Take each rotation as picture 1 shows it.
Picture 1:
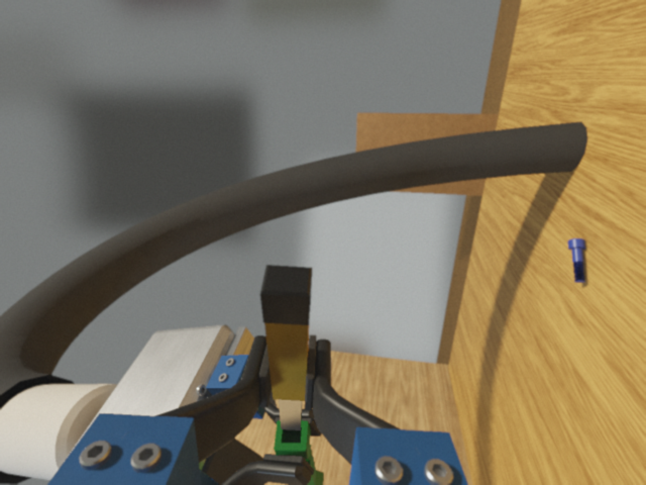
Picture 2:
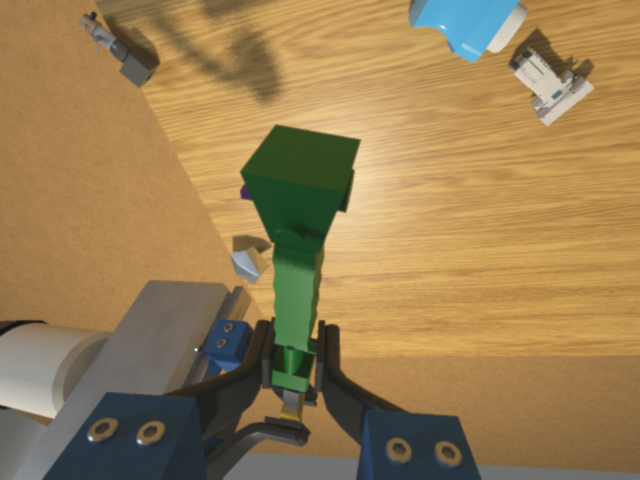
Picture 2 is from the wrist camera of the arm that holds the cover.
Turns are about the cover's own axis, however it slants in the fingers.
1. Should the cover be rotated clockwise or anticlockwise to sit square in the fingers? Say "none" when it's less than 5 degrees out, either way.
Clockwise
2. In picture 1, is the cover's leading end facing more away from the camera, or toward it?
Toward
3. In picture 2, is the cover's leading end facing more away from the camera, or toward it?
Away
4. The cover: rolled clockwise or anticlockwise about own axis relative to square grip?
Anticlockwise
